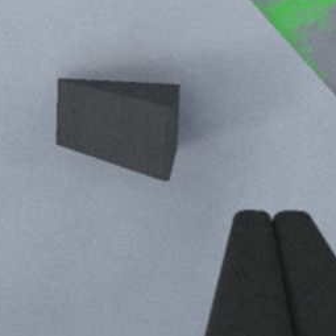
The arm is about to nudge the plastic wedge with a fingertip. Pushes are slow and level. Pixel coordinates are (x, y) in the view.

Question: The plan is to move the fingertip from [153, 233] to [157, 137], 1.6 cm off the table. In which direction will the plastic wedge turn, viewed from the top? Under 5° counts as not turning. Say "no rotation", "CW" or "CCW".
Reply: CCW
